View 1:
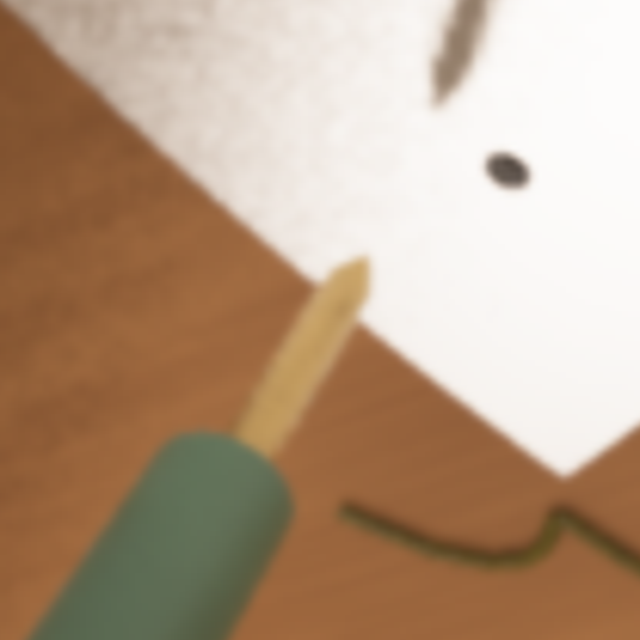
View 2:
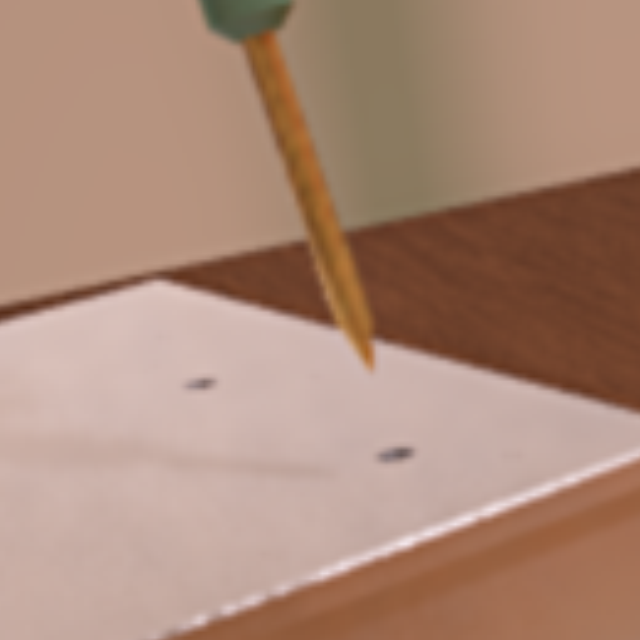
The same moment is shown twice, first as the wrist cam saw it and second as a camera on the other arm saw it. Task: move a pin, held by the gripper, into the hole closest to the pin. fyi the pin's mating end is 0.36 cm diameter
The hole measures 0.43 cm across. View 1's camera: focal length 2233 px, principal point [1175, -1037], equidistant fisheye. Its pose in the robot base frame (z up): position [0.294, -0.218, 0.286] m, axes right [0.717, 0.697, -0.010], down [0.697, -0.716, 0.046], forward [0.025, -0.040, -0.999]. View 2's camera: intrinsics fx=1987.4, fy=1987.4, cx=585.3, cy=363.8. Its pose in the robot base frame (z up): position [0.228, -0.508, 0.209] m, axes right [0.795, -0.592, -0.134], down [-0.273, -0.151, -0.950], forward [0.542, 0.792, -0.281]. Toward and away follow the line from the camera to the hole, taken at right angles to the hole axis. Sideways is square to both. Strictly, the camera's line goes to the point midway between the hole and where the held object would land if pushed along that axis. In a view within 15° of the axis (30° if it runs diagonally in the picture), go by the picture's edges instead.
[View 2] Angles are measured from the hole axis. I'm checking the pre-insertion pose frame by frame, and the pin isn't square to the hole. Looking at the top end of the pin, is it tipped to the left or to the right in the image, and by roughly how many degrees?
To the left, about 9°
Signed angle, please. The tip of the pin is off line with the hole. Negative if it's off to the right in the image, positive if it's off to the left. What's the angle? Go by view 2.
-9°
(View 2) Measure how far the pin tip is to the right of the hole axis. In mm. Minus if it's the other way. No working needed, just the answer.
-1.1
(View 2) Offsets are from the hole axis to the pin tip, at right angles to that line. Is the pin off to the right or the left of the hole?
It's off to the left.
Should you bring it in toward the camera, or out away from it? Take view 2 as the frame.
Out away from it
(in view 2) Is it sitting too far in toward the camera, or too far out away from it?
Too far in toward the camera
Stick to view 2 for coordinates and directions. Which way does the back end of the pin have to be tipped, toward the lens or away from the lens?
Toward the lens
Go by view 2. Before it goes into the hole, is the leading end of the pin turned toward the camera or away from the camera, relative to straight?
toward
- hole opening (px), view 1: [507, 171]
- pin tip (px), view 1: [367, 255]
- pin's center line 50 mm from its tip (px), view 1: [159, 595]
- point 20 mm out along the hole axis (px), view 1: [432, 316]
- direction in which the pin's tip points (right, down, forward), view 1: [-0.10, 0.15, 0.98]
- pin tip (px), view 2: [371, 370]
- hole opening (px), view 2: [396, 454]
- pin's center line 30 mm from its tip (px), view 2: [276, 90]
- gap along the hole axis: 12.0 mm
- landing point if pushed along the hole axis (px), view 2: [390, 479]
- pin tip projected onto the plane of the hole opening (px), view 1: [415, 174]
